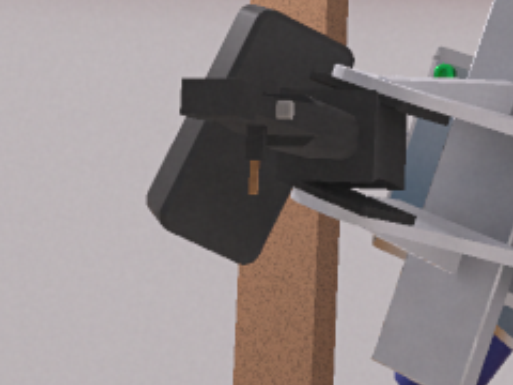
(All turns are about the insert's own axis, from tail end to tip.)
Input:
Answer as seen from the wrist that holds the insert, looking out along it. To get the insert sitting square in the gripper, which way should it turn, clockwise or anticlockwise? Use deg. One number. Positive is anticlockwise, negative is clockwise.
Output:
17.6
